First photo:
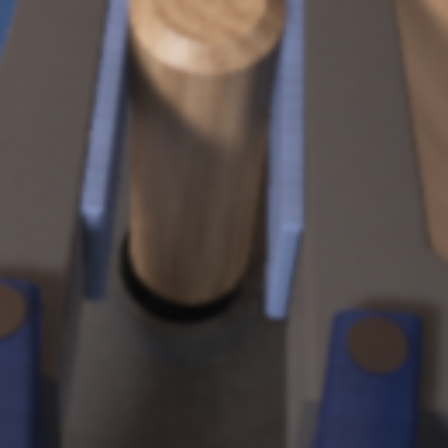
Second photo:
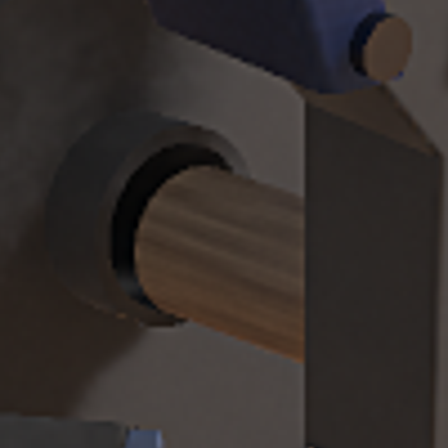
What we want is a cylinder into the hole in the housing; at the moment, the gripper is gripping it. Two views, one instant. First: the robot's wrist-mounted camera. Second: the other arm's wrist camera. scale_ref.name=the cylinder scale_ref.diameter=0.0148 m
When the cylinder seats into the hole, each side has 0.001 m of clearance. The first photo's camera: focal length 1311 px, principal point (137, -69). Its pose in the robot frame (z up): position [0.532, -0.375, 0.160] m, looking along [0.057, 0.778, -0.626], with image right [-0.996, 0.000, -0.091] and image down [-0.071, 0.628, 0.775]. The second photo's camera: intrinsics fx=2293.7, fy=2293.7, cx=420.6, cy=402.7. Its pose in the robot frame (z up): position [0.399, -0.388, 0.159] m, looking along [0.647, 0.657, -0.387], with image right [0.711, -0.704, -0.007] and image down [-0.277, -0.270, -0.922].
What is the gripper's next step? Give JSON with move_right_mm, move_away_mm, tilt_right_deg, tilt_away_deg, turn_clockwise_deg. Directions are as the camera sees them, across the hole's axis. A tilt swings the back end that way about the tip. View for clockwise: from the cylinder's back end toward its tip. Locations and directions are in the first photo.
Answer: {"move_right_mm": -0.6, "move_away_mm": -0.5, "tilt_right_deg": 0, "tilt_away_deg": 0, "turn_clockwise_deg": 0}
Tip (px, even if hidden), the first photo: (189, 253)
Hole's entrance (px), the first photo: (184, 261)
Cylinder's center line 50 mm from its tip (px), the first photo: (205, 29)
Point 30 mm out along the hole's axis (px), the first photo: (191, 142)
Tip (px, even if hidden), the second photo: (182, 236)
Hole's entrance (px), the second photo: (177, 227)
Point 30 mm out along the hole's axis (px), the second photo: (390, 301)
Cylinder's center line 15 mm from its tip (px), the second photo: (284, 272)
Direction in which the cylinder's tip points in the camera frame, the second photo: [-0.70, -0.27, 0.66]
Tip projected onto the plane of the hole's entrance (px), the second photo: (173, 233)
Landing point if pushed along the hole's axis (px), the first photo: (189, 257)
